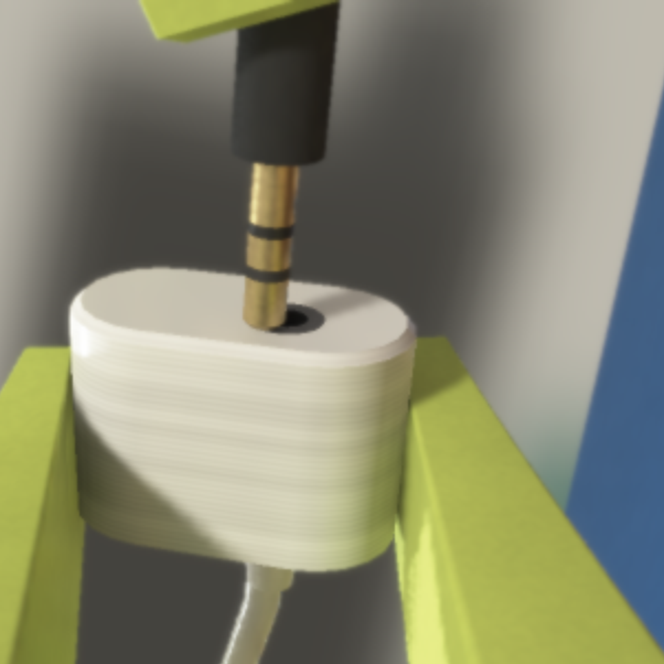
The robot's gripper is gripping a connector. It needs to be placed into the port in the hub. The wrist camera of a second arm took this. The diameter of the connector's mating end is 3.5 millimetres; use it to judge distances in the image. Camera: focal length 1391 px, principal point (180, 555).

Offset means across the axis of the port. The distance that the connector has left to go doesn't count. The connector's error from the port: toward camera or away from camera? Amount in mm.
Toward camera, 1.9 mm.
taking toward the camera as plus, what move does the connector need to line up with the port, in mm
-1.9 mm
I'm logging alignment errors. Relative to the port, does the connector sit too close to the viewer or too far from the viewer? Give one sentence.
It sits too close to the viewer.
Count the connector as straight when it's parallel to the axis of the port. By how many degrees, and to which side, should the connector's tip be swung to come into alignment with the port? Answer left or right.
2 degrees, right
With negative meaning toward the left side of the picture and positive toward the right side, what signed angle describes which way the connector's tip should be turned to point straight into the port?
+2°
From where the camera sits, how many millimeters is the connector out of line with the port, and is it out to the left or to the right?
1.8 mm, to the left
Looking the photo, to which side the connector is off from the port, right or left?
Left
